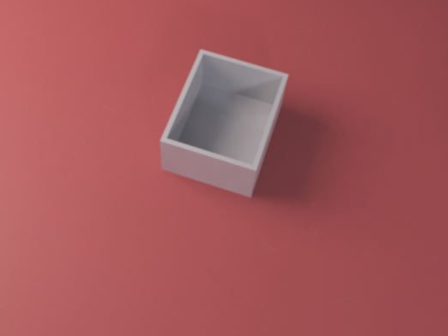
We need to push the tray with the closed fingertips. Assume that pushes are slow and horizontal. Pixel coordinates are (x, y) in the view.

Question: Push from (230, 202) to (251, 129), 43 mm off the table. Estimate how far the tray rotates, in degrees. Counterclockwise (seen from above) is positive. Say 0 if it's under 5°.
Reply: 20
